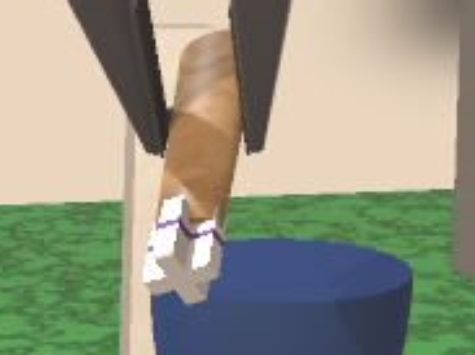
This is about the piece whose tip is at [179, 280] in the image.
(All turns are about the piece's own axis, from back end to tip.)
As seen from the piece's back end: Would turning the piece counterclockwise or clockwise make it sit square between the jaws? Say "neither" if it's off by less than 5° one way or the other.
Counterclockwise

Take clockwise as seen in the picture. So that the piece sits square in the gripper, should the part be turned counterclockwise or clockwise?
Clockwise

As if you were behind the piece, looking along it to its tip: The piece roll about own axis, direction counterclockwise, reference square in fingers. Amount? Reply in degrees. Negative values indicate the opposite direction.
-20
